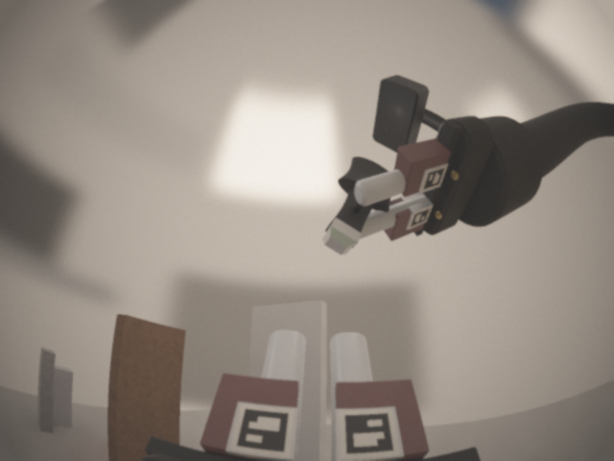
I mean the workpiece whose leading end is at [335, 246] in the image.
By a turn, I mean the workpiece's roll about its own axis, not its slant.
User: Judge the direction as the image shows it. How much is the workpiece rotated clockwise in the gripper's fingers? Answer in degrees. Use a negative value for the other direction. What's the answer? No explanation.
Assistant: +19
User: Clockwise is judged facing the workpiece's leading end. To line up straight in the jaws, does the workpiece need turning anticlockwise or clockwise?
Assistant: Anticlockwise
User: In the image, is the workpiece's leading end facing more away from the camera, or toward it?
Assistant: Toward
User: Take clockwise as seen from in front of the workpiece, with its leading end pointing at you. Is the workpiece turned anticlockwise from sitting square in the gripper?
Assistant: No
